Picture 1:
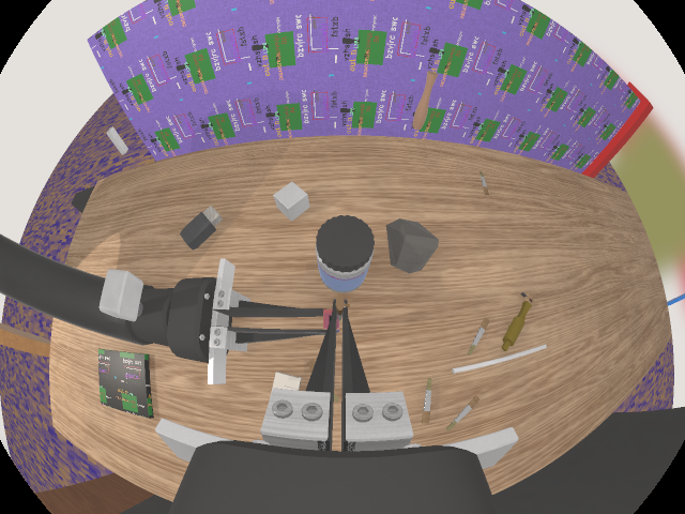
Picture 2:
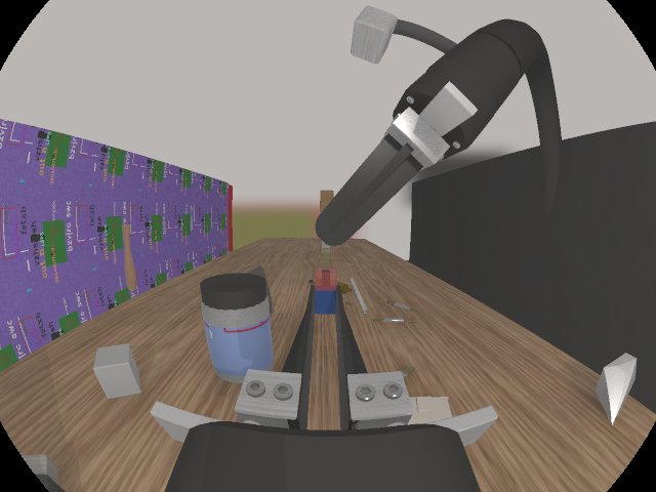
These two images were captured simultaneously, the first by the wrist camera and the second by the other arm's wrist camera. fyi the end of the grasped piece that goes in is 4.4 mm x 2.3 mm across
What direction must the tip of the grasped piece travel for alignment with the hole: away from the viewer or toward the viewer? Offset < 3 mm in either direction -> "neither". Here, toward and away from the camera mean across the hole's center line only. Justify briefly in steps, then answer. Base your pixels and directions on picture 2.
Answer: Leading end at (325, 268), hole at (325, 270)
Gap along the axis ≈ 0.2 mm
Pushed straight in, it lands at (325, 268)
Its miss has a component of 2.2 px away from the viewer
Scale that way ≈ 0.39 px/mm
Offset = 2.2 / 0.39 = 5.6 mm
Answer: toward
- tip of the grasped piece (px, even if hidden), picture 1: (339, 318)
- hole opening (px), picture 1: (331, 318)
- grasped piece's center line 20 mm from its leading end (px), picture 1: (339, 312)
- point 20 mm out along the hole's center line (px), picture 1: (330, 313)
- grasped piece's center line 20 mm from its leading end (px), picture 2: (326, 236)
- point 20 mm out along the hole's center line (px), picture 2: (326, 238)
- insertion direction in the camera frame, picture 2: [-0.02, 0.99, 0.14]
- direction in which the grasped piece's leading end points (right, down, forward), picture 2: [-0.02, 0.99, 0.14]
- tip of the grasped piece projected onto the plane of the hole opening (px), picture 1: (339, 318)
